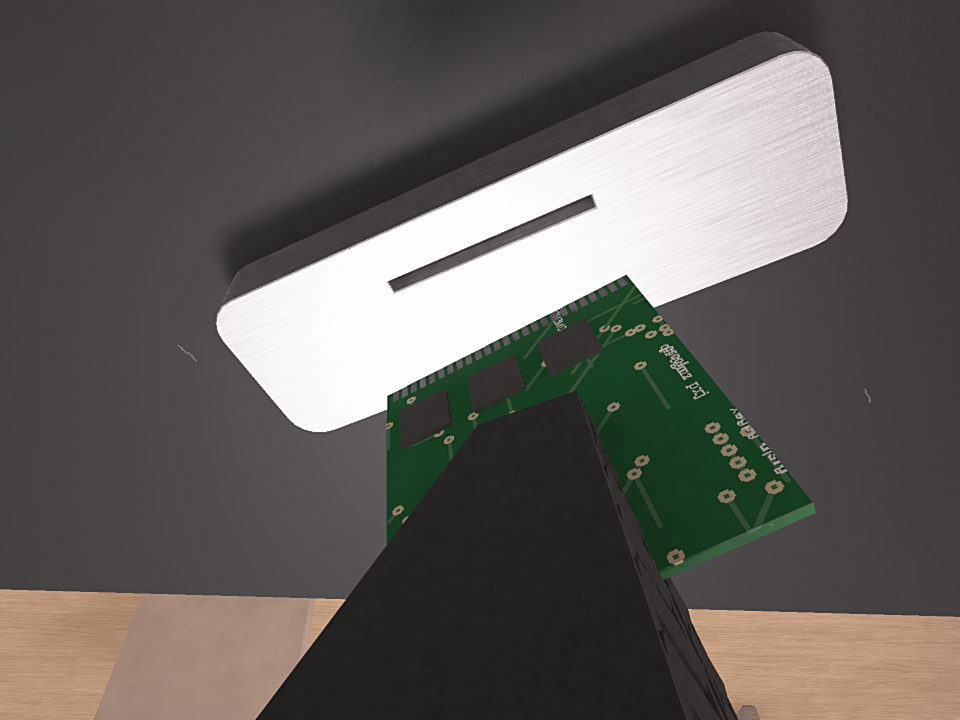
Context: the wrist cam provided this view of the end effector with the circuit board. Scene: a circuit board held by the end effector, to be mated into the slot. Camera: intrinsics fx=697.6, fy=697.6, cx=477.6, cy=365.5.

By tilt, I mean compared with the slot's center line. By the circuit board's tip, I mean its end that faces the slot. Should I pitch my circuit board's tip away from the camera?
No.

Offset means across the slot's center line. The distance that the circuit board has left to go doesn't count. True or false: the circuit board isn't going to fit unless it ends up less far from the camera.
False

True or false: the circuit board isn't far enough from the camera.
True

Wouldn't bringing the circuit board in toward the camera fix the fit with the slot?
No

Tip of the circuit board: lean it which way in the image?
Right

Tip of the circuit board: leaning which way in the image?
Left

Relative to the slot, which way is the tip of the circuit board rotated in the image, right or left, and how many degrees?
Left, 5 degrees

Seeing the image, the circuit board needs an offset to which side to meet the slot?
The left

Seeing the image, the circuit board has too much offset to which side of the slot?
The right

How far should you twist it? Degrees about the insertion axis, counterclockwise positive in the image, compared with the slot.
-2

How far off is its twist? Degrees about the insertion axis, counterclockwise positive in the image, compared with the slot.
+2
